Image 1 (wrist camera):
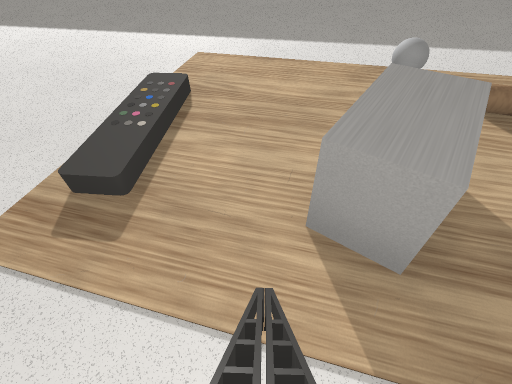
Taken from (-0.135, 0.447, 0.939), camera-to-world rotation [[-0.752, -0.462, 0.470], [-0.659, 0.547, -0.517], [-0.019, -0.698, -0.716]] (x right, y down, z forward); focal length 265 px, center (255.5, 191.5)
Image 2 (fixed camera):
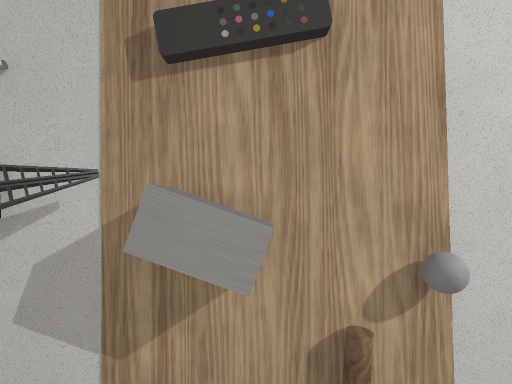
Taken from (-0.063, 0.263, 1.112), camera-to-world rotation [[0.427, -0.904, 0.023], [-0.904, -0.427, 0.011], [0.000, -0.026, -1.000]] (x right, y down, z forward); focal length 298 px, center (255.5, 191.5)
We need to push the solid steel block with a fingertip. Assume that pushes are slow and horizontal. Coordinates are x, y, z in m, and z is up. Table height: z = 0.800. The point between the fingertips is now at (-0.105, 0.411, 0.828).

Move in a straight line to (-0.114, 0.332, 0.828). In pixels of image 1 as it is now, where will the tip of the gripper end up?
(366, 200)

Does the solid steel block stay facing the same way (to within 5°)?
Yes
